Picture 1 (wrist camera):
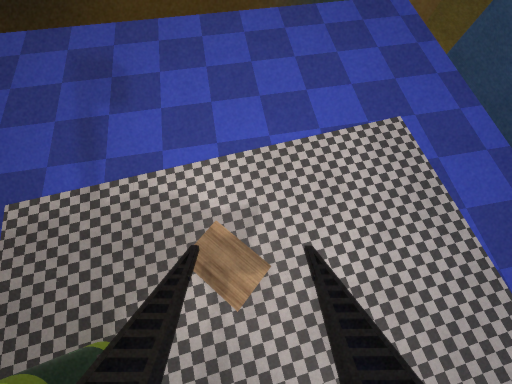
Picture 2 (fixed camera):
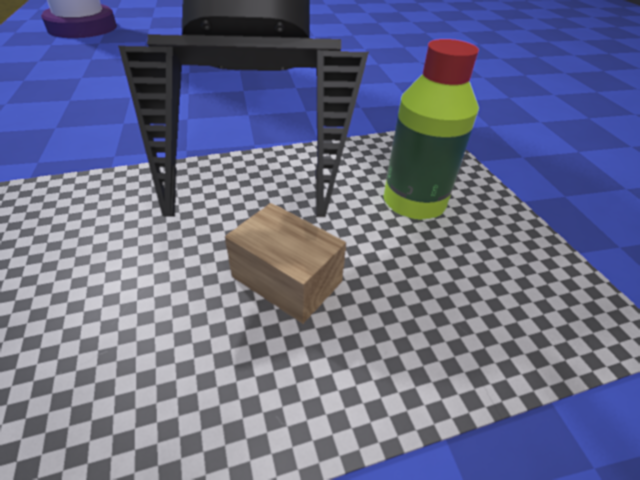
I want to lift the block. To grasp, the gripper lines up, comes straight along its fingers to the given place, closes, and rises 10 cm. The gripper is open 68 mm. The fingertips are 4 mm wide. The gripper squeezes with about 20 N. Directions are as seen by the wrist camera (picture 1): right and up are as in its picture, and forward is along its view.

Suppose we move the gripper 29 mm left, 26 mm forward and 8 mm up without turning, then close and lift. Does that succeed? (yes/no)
no
